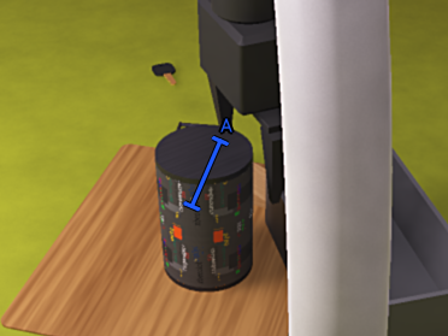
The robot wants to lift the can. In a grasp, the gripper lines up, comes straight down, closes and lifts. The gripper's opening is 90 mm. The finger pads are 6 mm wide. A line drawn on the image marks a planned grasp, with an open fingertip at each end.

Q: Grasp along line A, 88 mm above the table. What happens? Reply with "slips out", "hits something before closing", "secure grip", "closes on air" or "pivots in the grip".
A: secure grip
